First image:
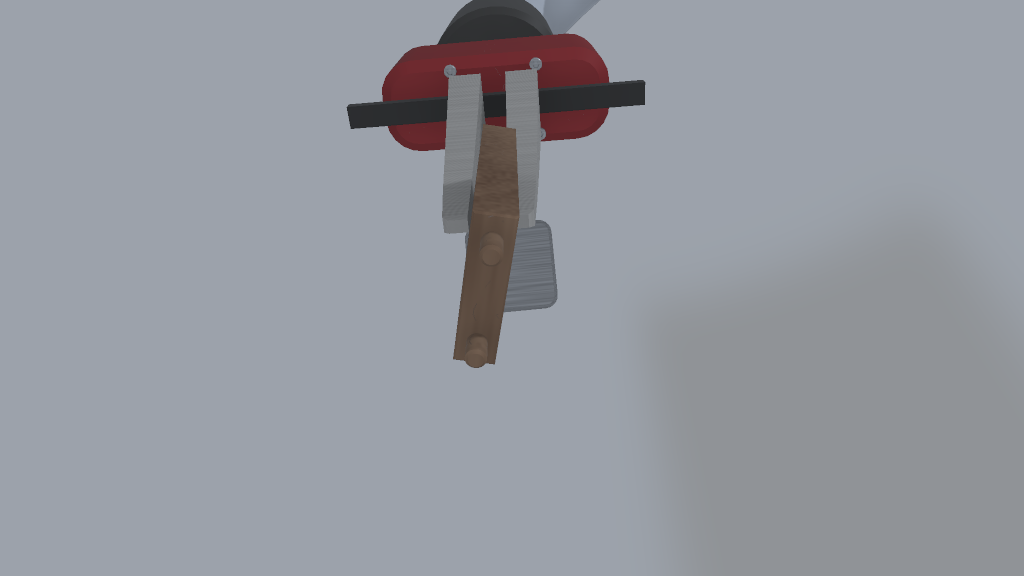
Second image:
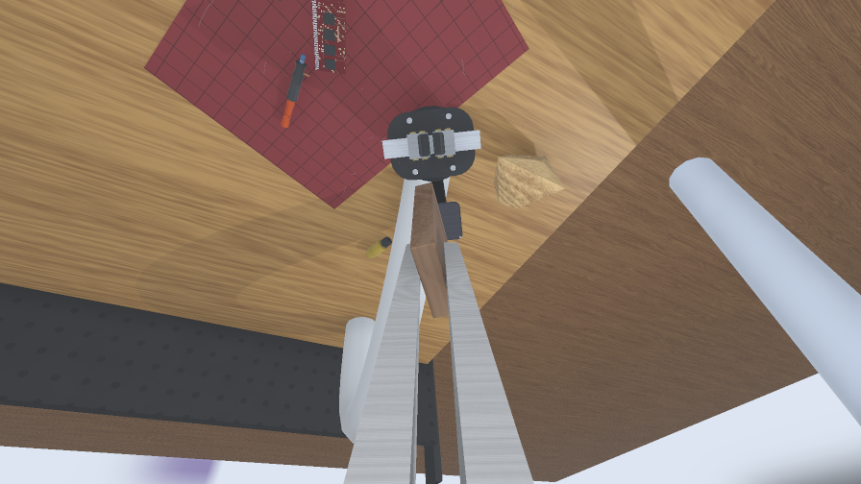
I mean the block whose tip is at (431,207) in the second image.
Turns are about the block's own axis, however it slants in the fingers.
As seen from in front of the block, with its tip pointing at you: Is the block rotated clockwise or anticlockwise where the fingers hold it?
Clockwise
